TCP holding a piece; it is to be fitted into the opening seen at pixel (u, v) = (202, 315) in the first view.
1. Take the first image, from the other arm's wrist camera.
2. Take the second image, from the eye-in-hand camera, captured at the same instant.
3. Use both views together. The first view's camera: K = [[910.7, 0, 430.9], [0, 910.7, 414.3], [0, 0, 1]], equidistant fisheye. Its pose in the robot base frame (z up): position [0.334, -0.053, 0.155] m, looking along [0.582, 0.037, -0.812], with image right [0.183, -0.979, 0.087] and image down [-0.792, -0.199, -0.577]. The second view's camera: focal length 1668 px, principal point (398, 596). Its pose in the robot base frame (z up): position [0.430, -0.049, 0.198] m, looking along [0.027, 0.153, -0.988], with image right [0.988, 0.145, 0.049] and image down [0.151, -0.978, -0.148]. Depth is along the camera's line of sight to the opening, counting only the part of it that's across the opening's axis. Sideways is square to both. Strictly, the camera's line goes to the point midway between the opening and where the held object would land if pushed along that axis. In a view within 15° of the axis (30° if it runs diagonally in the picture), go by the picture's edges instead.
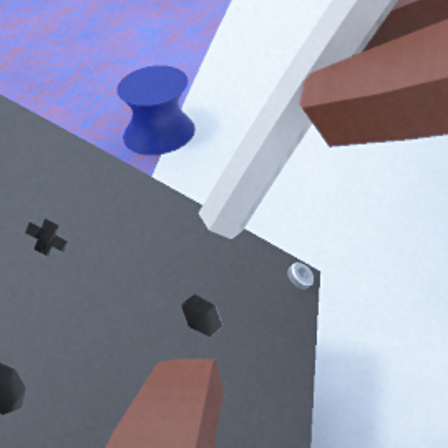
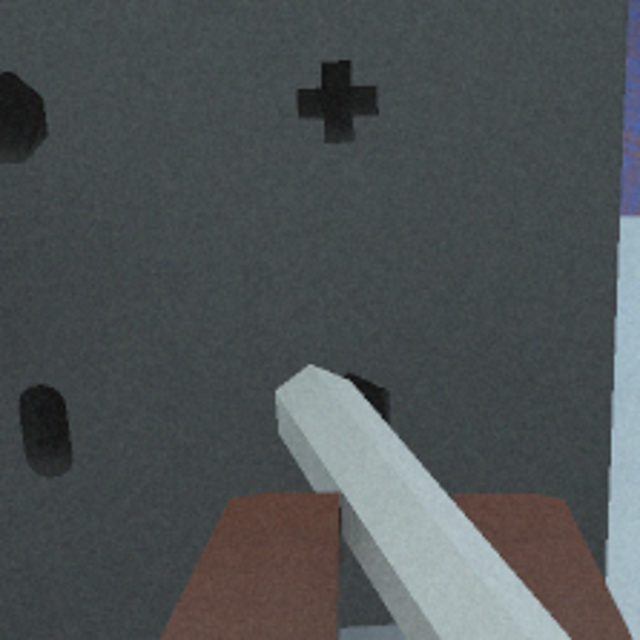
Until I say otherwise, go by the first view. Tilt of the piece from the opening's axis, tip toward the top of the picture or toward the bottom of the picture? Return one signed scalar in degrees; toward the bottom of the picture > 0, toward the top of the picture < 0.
11
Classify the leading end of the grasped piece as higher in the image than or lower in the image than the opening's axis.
Higher
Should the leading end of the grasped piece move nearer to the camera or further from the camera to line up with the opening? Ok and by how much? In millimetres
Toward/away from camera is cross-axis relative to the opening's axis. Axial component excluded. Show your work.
The first view: tip at (220, 221), opening at (202, 315)
The second view: tip at (314, 407), opening at (351, 413)
Let g be the gap along the axis, d the offset away from the first view's camera, and s the offset downward in the first view
s ≈ -8.2 mm
In the first view it looks 11.2 mm out along the axis: 0.73 g + 0.68 d + 0.02 s = 11.2
In the second view it looks -2.9 mm across the axis (right is positive): 0.86 d - 0.5 s = -2.9
Solving: g = 23.1 mm, d = -8.1 mm
Final answer: 8.1 mm further
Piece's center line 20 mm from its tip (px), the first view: (288, 114)
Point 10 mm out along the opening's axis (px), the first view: (234, 283)
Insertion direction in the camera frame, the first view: [-0.68, 0.44, 0.58]
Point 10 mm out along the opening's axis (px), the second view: (358, 457)
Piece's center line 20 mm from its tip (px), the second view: (367, 479)
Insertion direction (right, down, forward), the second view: [-0.08, -0.49, 0.87]
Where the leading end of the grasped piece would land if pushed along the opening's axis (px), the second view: (304, 309)
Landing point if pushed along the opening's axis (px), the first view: (143, 305)
